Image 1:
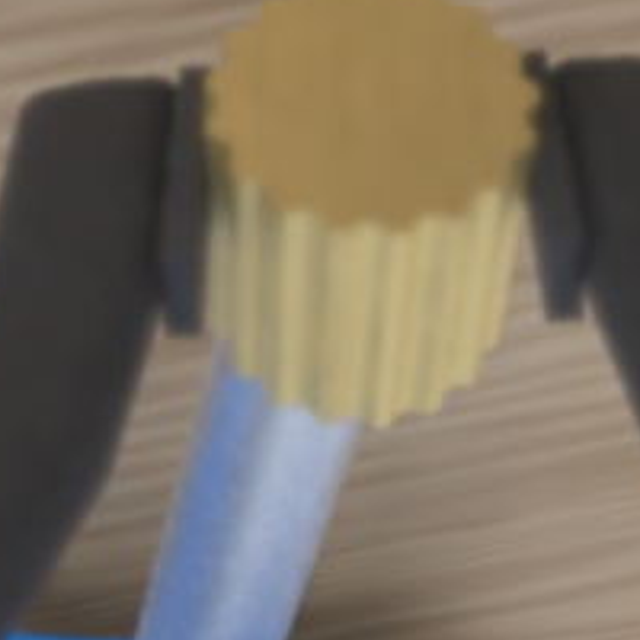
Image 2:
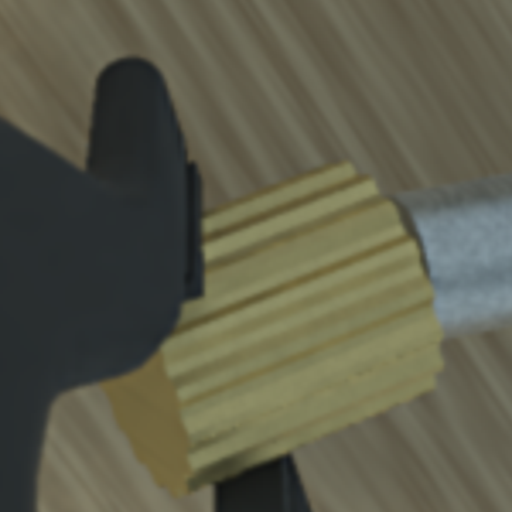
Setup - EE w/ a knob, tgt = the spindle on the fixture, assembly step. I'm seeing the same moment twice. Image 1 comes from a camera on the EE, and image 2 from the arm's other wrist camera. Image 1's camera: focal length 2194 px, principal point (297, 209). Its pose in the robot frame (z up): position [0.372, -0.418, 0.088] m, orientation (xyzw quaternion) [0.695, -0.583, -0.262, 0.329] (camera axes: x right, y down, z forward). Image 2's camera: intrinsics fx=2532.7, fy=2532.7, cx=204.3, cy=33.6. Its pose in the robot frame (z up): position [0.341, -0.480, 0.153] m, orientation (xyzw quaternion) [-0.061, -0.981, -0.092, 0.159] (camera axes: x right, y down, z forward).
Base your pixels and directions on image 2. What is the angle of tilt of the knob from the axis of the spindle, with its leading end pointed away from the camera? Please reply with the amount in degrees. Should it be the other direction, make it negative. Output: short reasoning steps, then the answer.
If it were straight, the knob would be seen about 70° from end-on
It's seen about 68° from end-on
Its tail end leans 70 - 68 = 2° closer to the camera, so its leading end points farther from the camera
=> +2

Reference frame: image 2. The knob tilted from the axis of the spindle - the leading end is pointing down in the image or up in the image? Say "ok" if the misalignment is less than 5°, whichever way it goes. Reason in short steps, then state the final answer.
Leading end at (378, 277)
10 mm back along its center line: (223, 340)
If it were straight, that would be at (213, 309)
The difference has a component of 32.6 px down in the image
At about 18.04 px/mm, that's 32.6 / 18.04 = 1.8 mm
Its tail end leans asin(1.8 / 10) = 10° that way, so its leading end points up in the image
=> up

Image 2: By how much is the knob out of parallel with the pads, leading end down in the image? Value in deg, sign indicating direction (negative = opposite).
+4

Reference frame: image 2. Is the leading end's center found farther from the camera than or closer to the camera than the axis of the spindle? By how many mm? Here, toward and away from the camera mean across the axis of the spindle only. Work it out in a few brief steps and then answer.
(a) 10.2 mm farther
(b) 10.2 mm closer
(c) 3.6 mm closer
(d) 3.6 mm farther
Image 2: leading end at (378, 277), spindle at (401, 270)
Image 1: leading end at (356, 300), spindle at (321, 277)
Let g be the gap along the axis, d the offset away from image 2's camera, and s the offset downward in image 2
s ≈ 0.1 mm
In image 2 it looks 1.4 mm out along the axis: 0.93 g + 0.36 d = 1.4
In image 1 it looks 1.9 mm across the axis (right is positive): -0.55 d - 0.83 s = 1.9
Solving: g = 2.9 mm, d = -3.6 mm
=> c
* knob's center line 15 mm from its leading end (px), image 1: (371, 108)
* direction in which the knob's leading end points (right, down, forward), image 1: [-0.02, 0.58, 0.81]
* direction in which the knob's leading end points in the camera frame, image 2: [0.88, -0.32, 0.34]
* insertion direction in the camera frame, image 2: [0.94, -0.15, 0.30]
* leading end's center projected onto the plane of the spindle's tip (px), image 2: (424, 268)
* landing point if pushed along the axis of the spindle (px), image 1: (344, 335)
